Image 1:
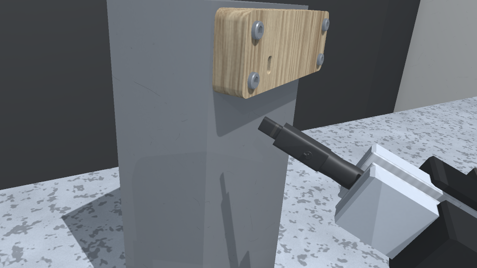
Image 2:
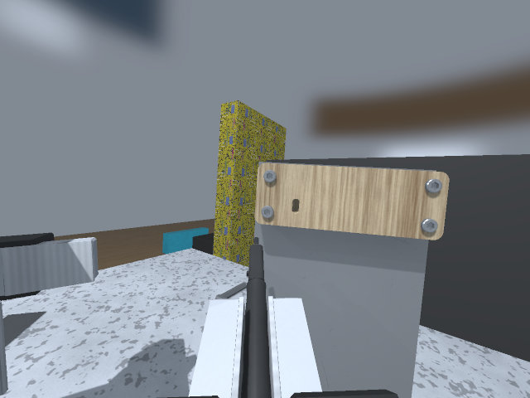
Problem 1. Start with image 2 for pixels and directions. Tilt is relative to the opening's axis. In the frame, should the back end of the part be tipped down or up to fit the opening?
up

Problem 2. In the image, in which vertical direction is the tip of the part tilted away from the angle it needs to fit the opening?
Up

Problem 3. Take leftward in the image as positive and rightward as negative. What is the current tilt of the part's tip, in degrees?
10°

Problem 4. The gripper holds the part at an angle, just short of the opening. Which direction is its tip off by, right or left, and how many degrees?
Left, 10 degrees

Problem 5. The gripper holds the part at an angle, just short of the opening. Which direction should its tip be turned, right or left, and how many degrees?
Right, 10 degrees

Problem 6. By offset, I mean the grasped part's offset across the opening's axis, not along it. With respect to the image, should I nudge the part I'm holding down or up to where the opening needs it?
up

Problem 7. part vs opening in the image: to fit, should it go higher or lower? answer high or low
high

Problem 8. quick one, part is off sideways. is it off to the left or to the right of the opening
to the left
